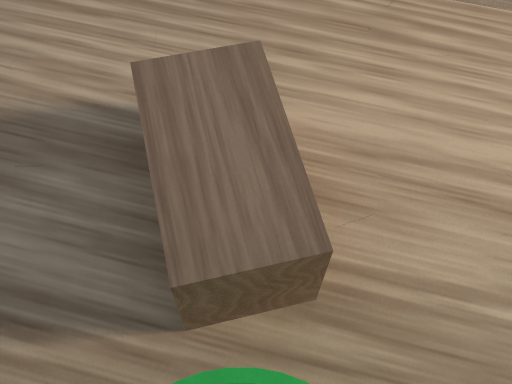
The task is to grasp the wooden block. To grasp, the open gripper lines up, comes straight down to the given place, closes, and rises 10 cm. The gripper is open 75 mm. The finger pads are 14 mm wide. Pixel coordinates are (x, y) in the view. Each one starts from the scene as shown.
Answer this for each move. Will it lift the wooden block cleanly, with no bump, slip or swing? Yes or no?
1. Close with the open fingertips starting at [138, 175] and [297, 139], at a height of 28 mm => Yes
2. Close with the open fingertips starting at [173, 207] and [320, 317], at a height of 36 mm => No
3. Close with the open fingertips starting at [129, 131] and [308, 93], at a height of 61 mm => No
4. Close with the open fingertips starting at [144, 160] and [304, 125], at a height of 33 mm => Yes
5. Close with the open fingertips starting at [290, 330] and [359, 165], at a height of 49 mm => No
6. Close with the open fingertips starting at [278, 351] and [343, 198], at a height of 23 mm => No
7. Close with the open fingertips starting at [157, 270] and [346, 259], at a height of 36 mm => Yes
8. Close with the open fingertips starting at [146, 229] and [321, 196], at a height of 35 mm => Yes
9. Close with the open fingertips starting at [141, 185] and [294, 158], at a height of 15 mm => Yes
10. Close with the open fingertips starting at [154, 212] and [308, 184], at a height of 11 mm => Yes
